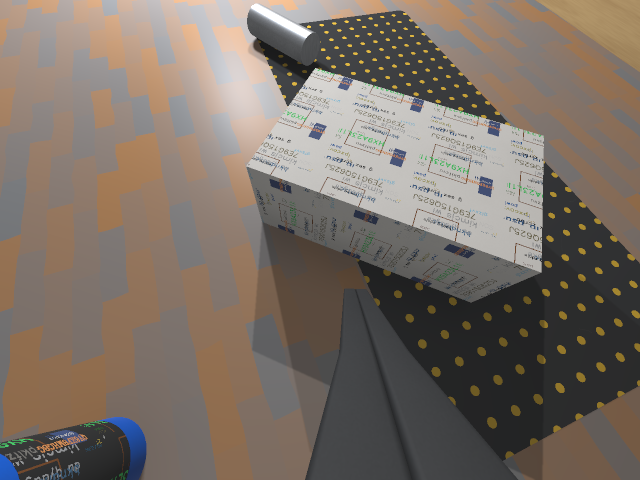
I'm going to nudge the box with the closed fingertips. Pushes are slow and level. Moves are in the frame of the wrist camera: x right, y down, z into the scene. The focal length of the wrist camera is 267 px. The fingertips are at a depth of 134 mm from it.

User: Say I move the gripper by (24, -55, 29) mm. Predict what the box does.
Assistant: It slides along with almost no turn.

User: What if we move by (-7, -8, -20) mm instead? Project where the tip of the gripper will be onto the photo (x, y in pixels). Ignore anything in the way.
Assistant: (344, 282)

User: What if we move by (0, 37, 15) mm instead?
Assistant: (351, 354)
